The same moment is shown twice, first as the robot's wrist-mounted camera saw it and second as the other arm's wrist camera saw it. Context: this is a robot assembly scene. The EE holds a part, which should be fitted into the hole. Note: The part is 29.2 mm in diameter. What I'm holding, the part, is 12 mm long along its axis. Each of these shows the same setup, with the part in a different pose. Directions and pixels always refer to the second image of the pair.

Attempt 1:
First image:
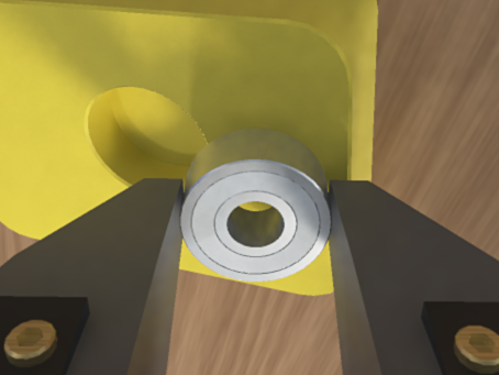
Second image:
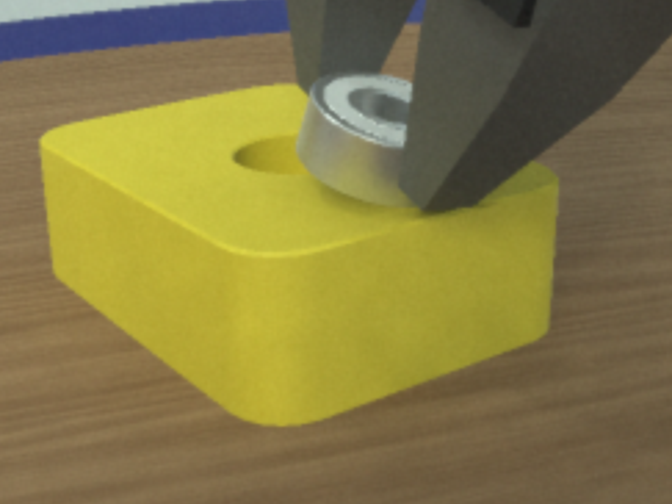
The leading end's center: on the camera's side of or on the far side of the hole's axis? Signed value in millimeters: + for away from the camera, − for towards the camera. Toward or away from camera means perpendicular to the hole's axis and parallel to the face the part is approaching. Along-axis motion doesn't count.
-24.1

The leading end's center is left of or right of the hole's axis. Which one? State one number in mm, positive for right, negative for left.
12.9
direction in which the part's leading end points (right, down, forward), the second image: [-0.30, 0.75, 0.60]

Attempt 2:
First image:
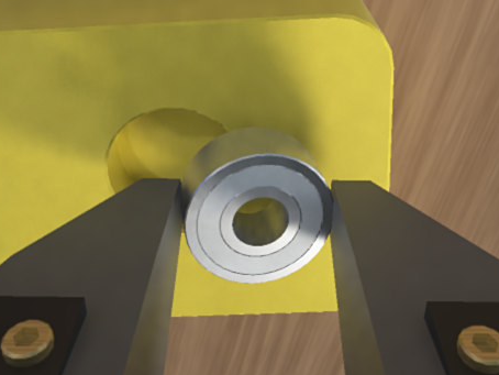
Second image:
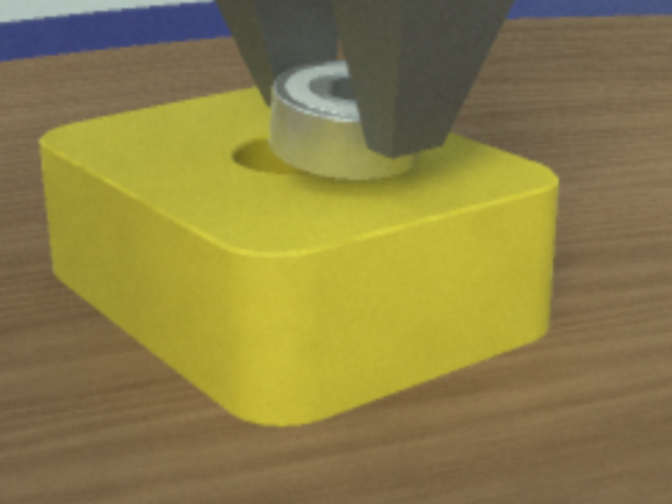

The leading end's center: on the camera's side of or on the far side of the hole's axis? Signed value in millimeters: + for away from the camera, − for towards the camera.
-14.2

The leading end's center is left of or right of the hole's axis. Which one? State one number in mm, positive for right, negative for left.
7.6
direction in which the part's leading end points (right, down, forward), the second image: [-0.13, 0.80, 0.59]

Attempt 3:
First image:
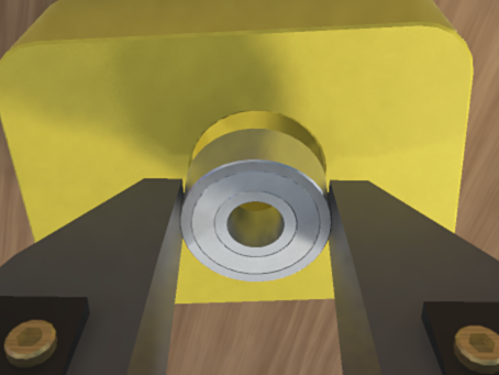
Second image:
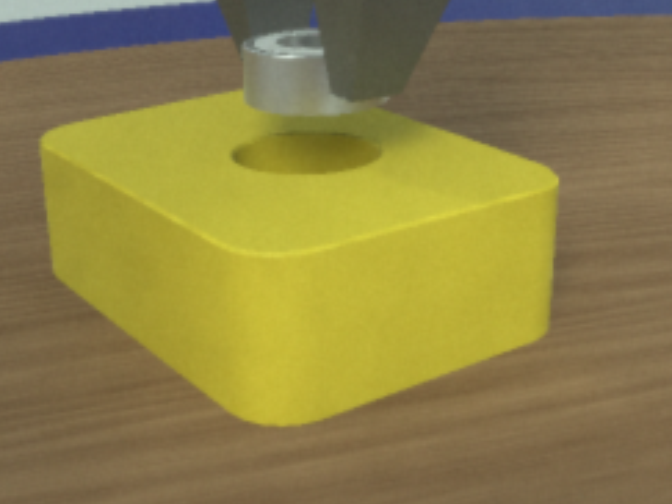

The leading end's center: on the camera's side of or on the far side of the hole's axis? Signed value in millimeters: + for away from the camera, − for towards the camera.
1.6

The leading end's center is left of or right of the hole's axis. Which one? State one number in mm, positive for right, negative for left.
2.1
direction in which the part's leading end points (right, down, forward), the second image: [-0.02, 0.88, 0.48]

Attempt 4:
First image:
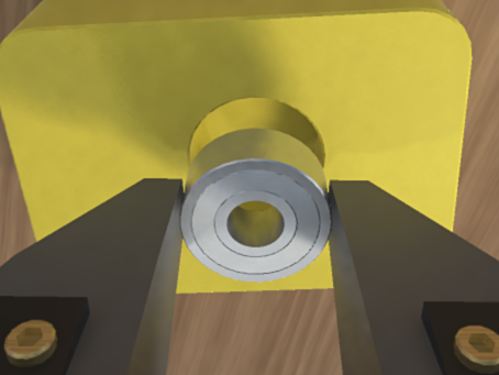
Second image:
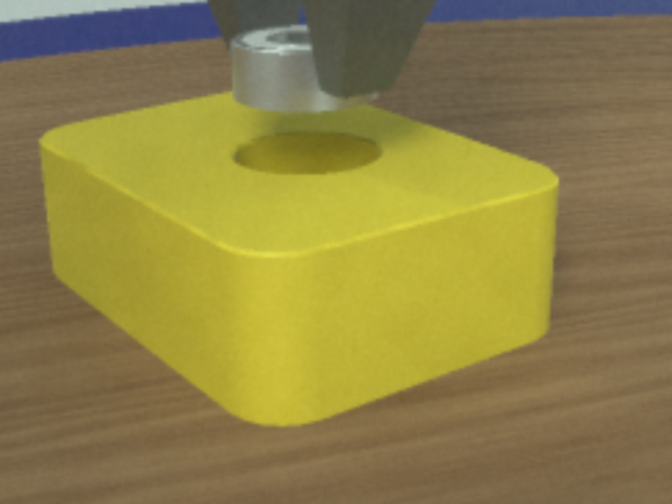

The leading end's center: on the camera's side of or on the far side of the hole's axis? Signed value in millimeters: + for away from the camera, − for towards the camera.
0.0

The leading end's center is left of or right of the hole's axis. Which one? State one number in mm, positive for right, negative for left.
0.0
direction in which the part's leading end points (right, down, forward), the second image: [-0.03, 0.88, 0.47]

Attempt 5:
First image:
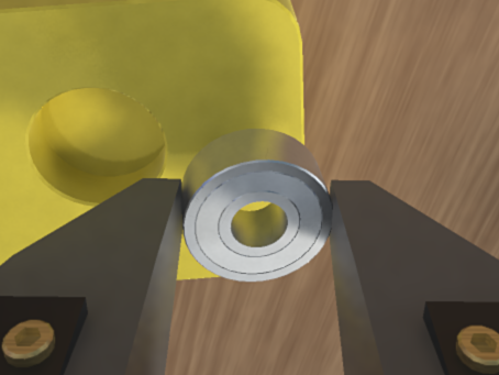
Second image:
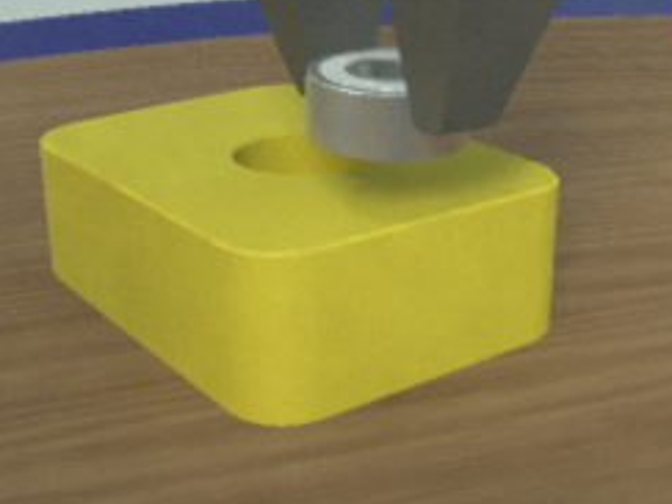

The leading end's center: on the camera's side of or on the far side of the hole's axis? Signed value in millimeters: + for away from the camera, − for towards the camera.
-29.9

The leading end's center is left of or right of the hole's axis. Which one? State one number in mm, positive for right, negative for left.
15.4
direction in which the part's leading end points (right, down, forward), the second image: [-0.06, 0.85, 0.53]

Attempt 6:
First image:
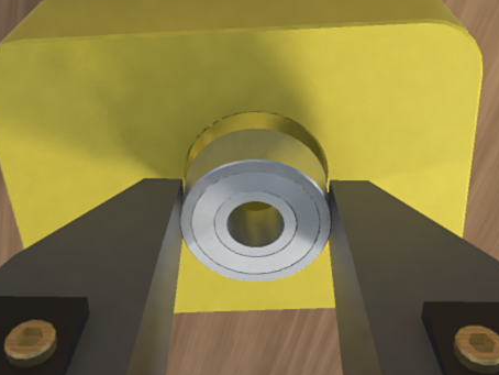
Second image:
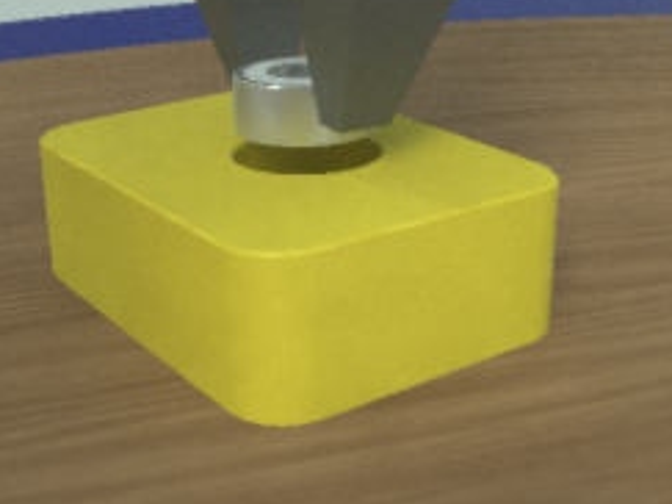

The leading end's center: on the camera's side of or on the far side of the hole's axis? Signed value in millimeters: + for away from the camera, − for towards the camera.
0.0

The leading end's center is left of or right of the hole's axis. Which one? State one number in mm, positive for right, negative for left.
0.0
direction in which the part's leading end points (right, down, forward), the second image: [-0.02, 0.88, 0.48]
